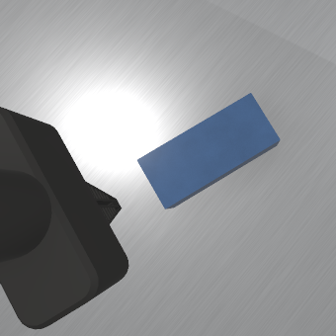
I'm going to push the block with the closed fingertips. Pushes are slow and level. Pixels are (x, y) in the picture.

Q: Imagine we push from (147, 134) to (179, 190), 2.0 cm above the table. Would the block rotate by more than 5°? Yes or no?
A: Yes
